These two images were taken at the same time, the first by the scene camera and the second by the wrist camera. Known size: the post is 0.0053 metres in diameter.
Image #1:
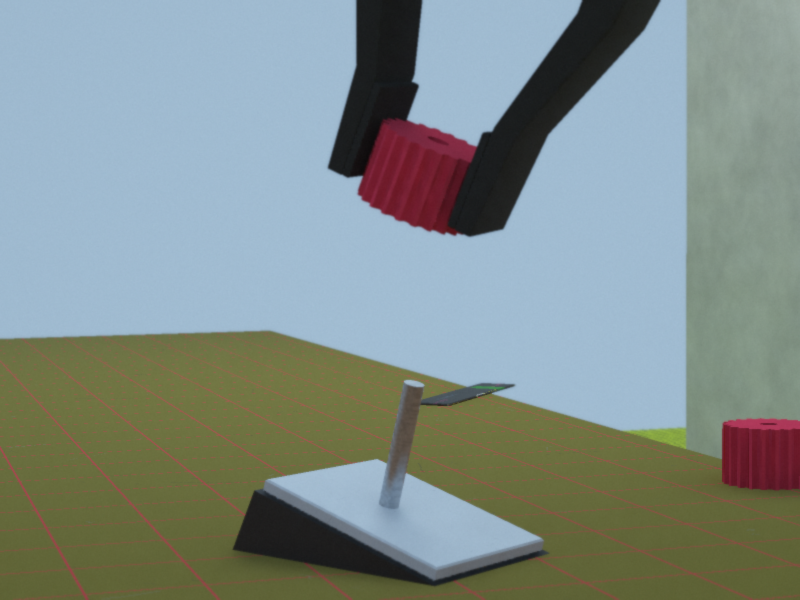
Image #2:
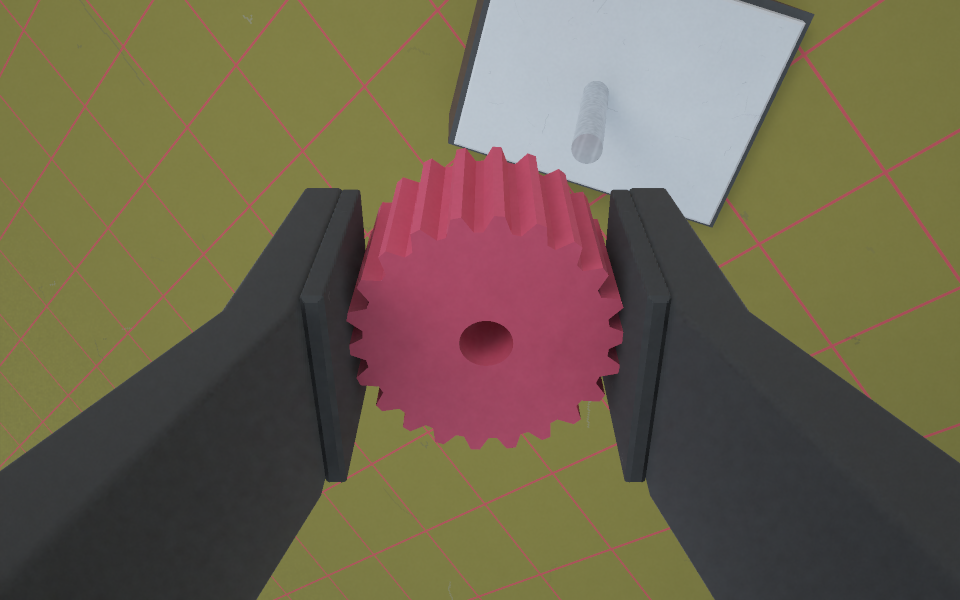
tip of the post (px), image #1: [414, 383]
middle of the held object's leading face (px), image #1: [412, 211]
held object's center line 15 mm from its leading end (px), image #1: [432, 156]
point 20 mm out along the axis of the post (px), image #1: [430, 308]
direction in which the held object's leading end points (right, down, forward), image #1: [-0.34, 0.90, 0.29]
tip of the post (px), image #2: [586, 148]
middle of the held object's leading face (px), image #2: [486, 258]
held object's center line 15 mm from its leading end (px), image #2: [486, 322]
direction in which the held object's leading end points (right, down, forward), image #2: [0.00, -0.52, 0.85]
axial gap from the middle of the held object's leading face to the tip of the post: 42.7 mm
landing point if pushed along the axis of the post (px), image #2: [526, 144]
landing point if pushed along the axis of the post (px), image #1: [379, 371]
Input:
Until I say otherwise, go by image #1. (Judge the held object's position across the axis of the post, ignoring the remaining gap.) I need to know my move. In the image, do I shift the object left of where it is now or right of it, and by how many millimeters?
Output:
Right of it, 9.4 mm
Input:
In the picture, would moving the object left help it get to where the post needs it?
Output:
No
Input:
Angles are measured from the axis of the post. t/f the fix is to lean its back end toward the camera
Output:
false
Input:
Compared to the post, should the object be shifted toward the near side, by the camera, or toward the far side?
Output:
Toward the near side, 4.1 mm.
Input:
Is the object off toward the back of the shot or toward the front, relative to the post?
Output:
Toward the back
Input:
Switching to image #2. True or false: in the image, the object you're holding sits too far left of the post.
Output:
True
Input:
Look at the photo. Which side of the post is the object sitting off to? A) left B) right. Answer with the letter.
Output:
A
